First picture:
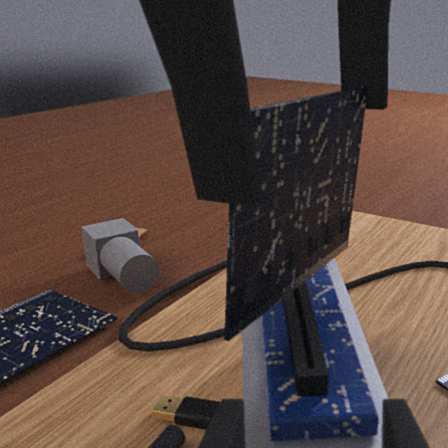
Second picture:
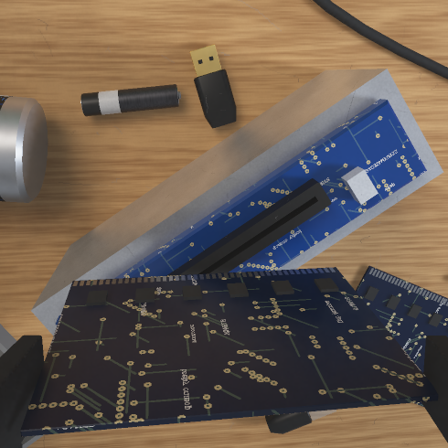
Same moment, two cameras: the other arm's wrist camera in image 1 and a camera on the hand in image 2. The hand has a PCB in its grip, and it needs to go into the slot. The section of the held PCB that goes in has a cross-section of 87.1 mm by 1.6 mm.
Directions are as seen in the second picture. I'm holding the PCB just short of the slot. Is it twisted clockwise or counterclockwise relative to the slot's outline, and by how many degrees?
Clockwise, 34 degrees.
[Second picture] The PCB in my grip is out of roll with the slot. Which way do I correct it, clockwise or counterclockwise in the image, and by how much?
Counterclockwise, by 34°.
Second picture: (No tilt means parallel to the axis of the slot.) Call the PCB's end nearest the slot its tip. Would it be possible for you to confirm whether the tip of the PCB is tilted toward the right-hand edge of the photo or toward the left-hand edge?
It is tilted toward the left-hand edge.
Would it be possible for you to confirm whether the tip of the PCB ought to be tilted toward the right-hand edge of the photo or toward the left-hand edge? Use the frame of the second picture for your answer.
It ought to be tilted toward the right-hand edge.
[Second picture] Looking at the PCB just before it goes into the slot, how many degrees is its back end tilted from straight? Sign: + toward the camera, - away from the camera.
-3°
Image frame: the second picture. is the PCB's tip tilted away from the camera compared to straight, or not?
no
